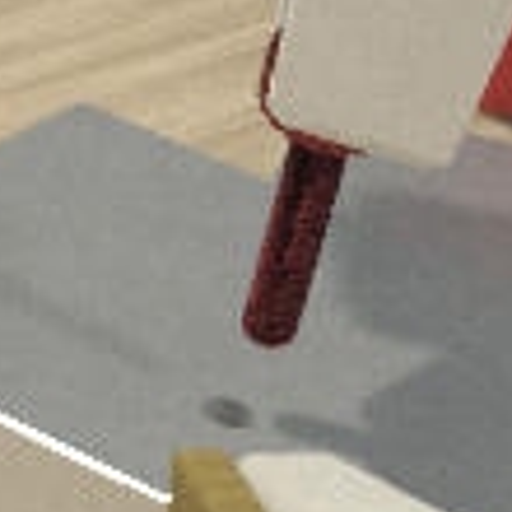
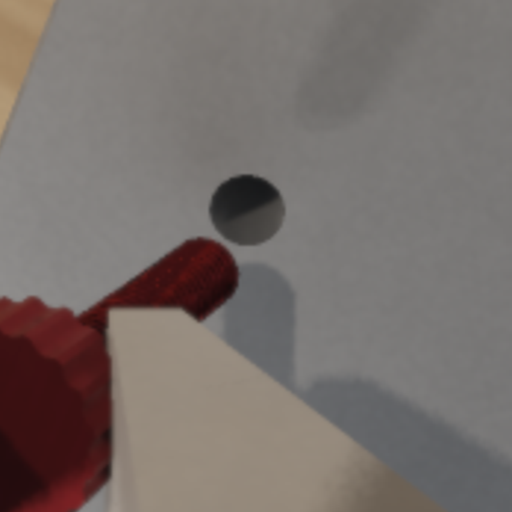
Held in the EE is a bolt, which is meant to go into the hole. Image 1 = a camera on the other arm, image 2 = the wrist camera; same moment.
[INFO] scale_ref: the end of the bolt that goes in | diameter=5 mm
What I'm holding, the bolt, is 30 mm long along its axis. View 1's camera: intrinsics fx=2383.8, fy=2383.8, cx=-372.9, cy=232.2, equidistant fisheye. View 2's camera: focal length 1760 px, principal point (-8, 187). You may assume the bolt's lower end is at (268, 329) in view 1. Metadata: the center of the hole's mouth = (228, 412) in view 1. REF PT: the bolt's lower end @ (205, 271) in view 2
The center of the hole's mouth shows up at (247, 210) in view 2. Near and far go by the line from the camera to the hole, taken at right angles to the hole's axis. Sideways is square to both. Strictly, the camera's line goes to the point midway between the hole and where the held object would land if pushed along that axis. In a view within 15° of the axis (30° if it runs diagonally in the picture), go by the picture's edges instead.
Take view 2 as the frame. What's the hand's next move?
Tilt the bolt's rear end 18 degrees right, pivoting on its leading end. Shift the bolt 2.0 mm right and 1.2 mm toward the camera. Then push it straight in.
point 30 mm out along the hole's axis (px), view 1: (323, 107)
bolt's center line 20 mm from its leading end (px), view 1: (317, 153)
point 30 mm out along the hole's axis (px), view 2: (214, 392)
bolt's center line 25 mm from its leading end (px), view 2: (33, 401)
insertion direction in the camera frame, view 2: [0.19, -0.32, 0.93]
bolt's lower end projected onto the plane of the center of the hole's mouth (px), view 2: (217, 220)
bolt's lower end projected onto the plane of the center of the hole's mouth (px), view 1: (237, 426)
